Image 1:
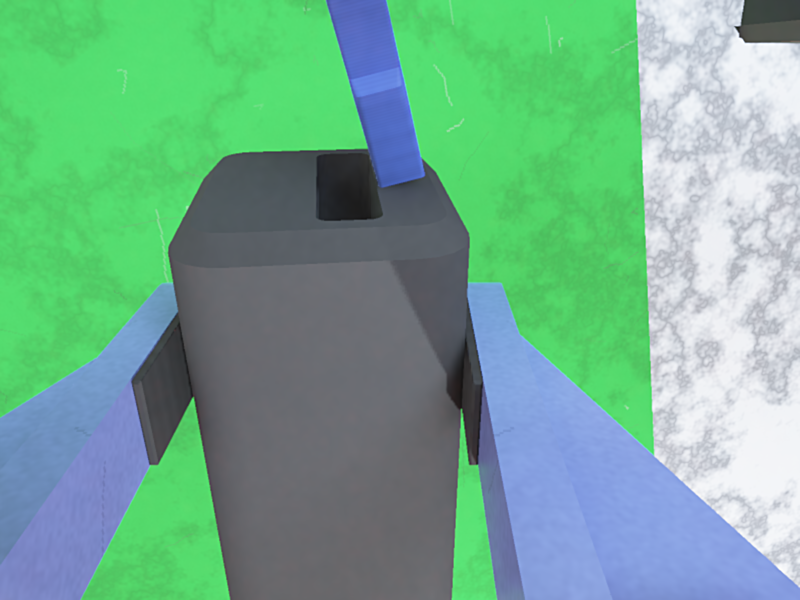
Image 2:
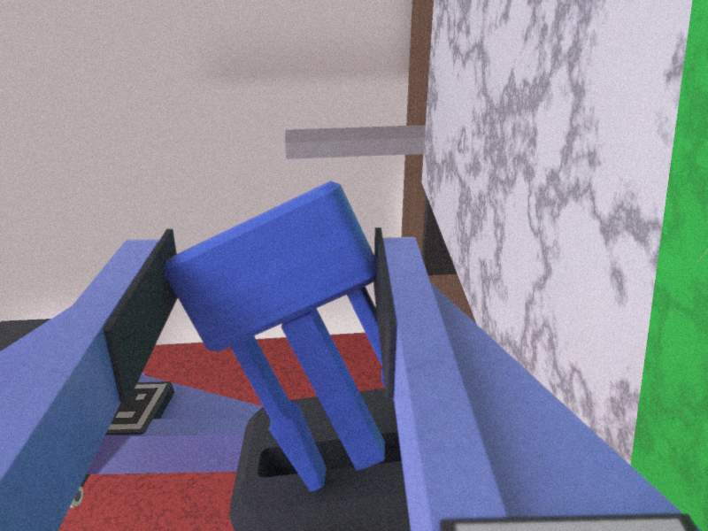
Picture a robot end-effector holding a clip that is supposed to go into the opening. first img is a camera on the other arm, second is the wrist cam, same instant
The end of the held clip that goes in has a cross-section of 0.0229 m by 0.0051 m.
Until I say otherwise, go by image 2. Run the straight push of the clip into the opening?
No. Swing the clip's rear end 16° right and 16° toward the camera, pivoting on its tip. Move the clip 6.1 mm left and 6.4 mm away from the camera. Then slide it straight in.
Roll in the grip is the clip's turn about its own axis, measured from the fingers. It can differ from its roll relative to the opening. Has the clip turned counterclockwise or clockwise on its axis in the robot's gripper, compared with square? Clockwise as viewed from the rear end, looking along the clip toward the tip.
Clockwise
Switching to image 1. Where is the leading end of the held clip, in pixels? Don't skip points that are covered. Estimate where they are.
(389, 132)
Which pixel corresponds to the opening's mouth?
(345, 182)
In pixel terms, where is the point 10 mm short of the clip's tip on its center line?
(370, 53)
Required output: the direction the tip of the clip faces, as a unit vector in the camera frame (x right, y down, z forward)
[0.20, 0.67, 0.72]
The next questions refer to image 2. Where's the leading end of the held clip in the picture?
(372, 457)
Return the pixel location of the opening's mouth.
(331, 454)
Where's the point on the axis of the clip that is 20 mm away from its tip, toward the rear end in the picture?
(313, 345)
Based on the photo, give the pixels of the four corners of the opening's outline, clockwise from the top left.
(261, 448), (403, 431), (407, 460), (256, 478)
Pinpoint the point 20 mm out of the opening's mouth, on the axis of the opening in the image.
(311, 355)
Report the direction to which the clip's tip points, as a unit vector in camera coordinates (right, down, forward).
[0.43, 0.88, 0.20]
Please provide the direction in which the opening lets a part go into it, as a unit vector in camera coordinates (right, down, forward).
[0.13, 0.88, 0.46]
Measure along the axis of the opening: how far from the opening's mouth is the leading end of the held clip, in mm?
3.8 mm
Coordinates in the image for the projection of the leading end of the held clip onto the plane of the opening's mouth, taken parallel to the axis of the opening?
(375, 475)
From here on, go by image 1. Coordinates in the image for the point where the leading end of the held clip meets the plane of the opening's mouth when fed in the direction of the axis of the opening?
(390, 163)
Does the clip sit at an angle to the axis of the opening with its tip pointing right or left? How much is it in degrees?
13° right
